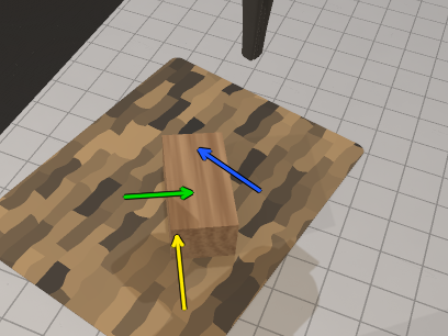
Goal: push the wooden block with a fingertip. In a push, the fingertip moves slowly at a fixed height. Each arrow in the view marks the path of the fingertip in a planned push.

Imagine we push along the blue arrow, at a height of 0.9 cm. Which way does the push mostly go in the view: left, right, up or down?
left

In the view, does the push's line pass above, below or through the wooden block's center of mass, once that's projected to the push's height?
Above it

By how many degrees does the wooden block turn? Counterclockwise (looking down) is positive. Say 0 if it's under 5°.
18
